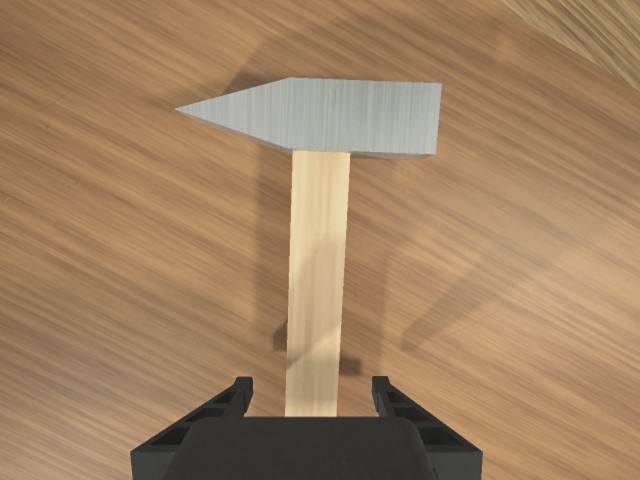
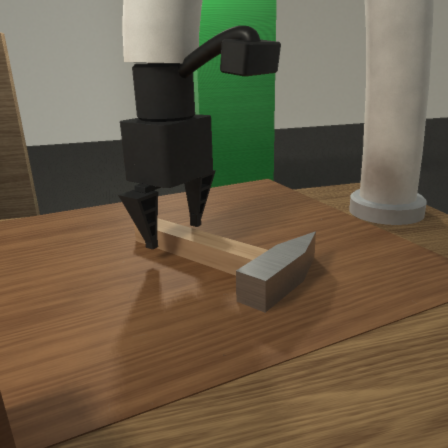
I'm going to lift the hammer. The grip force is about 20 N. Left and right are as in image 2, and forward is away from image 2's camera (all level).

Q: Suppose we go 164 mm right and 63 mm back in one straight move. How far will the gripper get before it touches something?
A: About 60 mm
